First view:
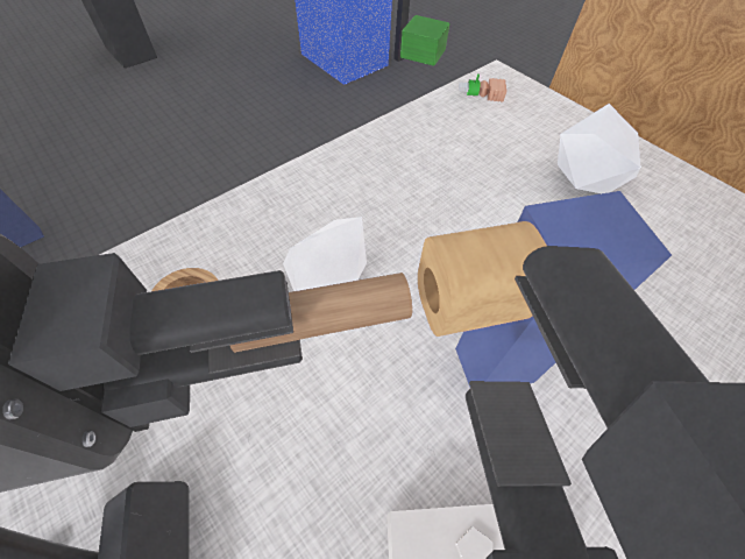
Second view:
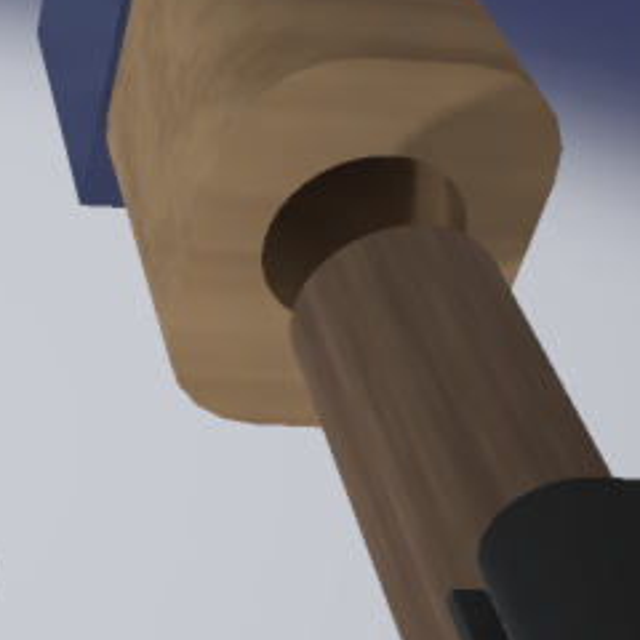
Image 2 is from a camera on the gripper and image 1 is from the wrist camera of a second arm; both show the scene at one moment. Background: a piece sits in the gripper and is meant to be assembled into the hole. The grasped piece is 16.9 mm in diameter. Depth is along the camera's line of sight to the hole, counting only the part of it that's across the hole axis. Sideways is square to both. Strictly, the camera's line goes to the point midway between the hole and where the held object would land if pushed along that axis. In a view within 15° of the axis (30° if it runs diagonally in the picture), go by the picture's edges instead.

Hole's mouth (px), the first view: (431, 290)
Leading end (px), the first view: (405, 295)
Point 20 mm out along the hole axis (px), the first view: (378, 300)
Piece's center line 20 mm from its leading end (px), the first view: (351, 305)
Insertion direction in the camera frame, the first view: [0.97, -0.17, 0.15]
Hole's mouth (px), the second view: (364, 243)
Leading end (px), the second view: (395, 313)
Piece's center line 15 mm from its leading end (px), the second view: (451, 435)
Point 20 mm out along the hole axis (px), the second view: (432, 394)
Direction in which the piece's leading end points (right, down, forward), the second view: [-0.05, -0.65, 0.76]
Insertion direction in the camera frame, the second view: [-0.05, -0.65, 0.76]
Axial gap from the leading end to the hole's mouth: 0.98 cm
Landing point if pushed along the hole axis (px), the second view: (363, 243)
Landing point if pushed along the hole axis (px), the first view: (431, 290)
